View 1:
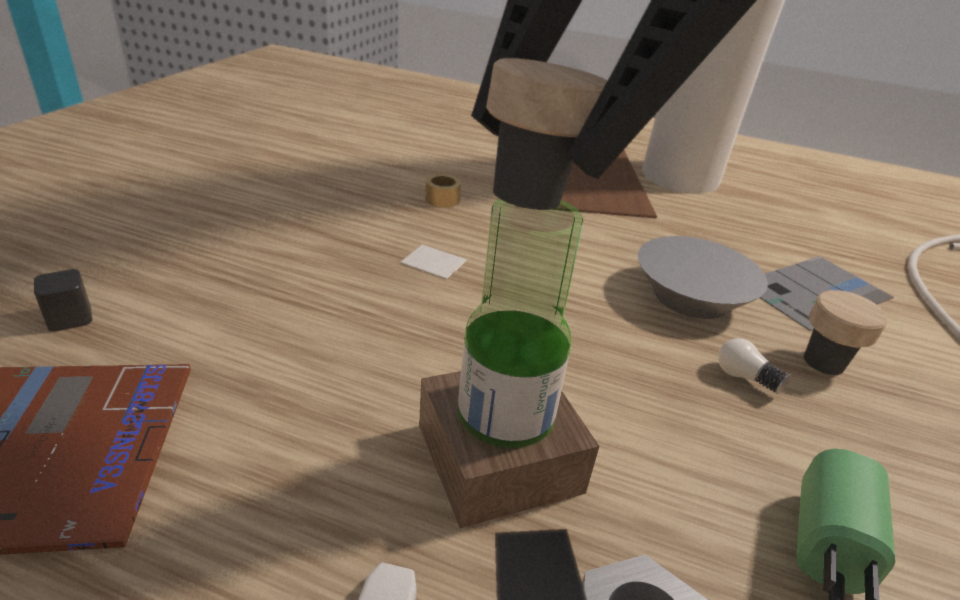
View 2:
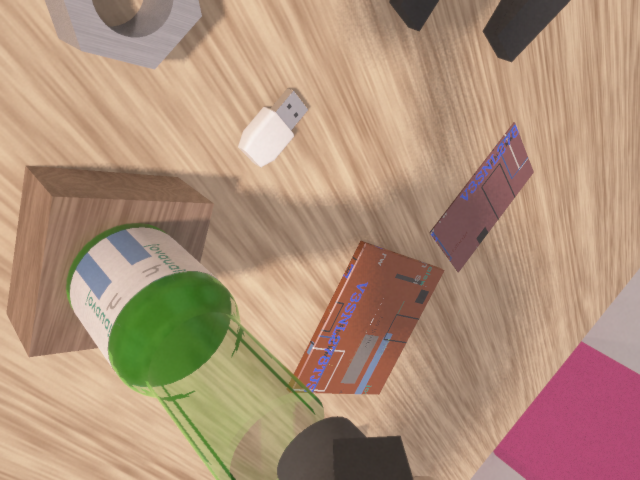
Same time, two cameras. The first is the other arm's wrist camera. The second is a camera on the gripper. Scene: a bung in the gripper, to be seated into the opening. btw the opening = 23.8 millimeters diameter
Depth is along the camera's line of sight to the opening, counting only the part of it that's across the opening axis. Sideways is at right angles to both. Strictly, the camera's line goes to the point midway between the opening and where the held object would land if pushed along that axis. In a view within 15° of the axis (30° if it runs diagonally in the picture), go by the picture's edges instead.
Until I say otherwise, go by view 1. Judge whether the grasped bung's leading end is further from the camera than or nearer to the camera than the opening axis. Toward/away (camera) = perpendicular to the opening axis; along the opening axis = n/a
nearer
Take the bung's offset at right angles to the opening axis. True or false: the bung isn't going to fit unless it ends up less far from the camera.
False
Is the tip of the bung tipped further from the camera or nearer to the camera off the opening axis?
nearer
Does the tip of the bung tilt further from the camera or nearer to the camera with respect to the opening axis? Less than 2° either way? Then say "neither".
nearer
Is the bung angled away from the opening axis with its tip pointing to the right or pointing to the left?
left
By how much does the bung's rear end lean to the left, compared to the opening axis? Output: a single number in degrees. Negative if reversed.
-4.0
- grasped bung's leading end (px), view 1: [526, 196]
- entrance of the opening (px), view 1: [537, 213]
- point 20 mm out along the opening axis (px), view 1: [546, 152]
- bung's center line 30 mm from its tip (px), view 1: [548, 95]
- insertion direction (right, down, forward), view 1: [-0.09, 0.82, 0.57]
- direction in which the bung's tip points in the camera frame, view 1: [-0.17, 0.86, 0.48]
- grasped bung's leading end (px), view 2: [317, 452]
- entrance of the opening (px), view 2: [275, 445]
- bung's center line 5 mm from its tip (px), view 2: [328, 468]
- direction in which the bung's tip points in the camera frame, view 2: [-0.52, -0.45, 0.73]
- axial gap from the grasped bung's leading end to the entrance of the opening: 7 mm
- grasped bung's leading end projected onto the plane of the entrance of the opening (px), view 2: [297, 431]
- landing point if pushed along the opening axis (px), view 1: [523, 218]
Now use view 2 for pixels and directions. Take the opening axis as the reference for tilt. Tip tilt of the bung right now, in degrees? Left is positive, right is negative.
-6.9°
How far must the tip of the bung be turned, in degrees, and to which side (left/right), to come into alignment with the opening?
6.9 degrees, left
